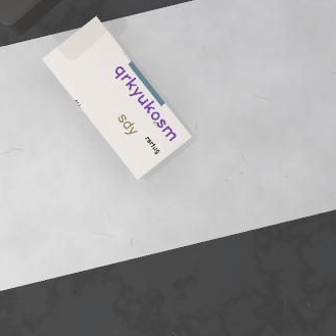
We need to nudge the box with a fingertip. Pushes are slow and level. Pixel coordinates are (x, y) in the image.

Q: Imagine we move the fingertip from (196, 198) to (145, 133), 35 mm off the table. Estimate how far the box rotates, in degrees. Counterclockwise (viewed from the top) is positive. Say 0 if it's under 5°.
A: 0
